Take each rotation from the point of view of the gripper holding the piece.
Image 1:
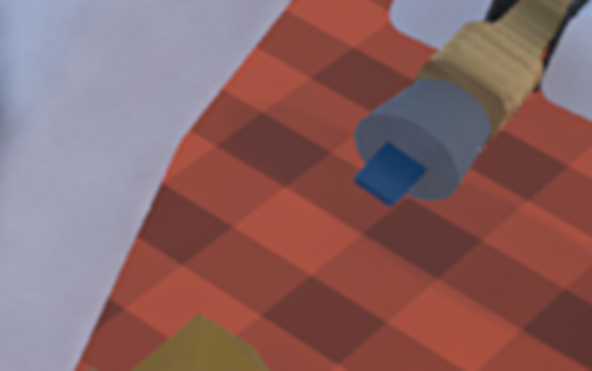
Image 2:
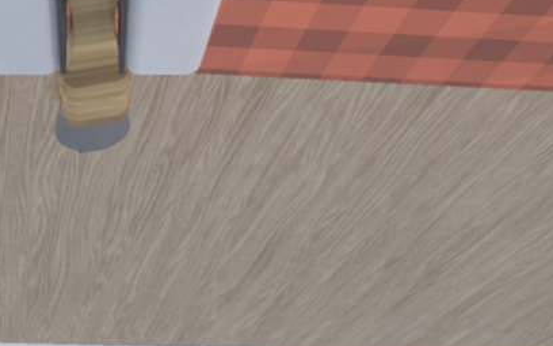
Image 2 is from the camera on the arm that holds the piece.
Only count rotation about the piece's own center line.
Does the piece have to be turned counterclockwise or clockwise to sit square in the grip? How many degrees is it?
clockwise, 10°
